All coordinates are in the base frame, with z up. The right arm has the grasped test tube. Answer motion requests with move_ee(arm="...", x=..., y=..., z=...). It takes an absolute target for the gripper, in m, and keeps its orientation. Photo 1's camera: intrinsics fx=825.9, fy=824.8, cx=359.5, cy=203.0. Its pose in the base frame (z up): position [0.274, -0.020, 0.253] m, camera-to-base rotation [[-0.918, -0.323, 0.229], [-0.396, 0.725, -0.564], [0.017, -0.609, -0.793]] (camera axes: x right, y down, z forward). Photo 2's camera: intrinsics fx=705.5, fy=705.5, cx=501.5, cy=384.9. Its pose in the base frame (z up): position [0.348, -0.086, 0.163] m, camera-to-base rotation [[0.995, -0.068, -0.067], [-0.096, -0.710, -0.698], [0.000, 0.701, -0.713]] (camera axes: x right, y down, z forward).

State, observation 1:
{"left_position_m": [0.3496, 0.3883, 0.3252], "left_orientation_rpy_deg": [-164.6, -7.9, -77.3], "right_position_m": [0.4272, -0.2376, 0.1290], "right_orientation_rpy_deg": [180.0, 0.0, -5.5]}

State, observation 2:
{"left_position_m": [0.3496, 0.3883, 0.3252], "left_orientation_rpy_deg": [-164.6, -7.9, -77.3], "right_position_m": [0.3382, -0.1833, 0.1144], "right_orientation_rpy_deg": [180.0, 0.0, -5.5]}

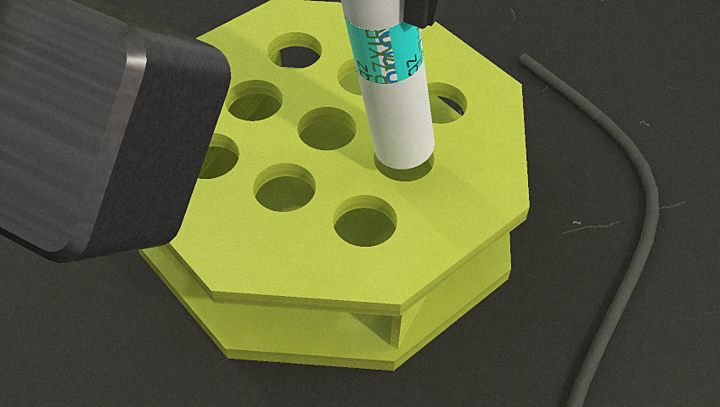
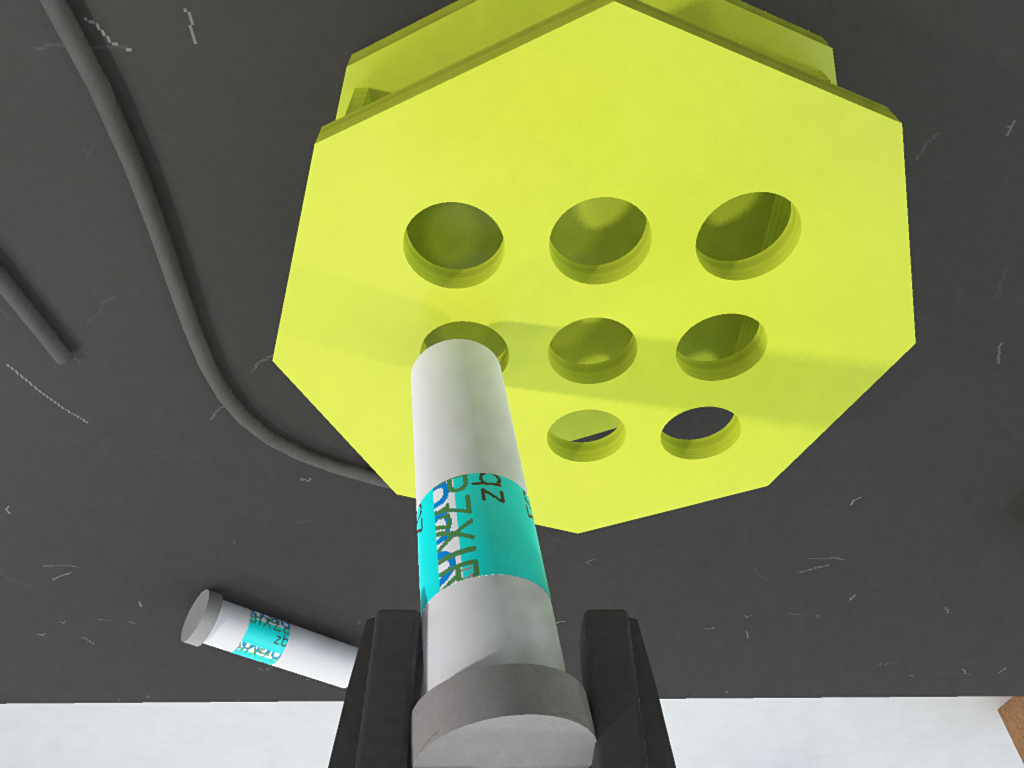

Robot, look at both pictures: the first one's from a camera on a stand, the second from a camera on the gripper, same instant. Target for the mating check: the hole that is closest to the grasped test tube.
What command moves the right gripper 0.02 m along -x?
move_ee(arm="right", x=0.3182, y=-0.1833, z=0.1144)
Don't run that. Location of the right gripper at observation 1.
[0.4272, -0.2376, 0.1290]
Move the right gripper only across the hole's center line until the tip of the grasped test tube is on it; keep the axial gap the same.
move_ee(arm="right", x=0.3392, y=-0.1868, z=0.1144)
